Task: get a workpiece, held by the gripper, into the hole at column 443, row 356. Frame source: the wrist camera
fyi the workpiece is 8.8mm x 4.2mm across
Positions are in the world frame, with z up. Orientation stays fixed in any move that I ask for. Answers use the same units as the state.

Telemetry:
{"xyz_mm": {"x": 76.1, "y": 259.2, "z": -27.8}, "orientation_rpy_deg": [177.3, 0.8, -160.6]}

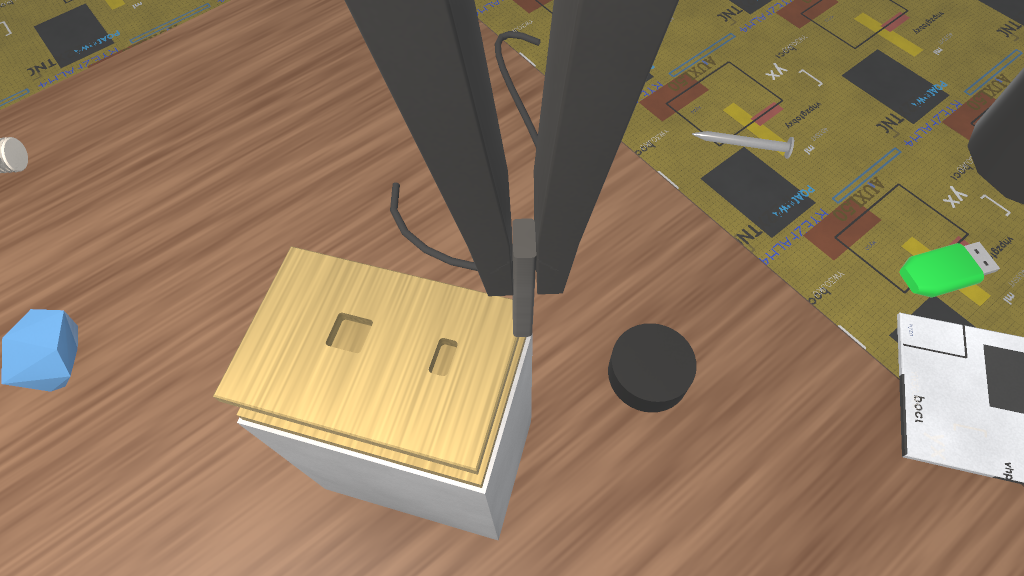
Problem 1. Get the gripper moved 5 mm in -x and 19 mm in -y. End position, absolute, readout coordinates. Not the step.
{"x": 71.1, "y": 240.2, "z": -27.8}
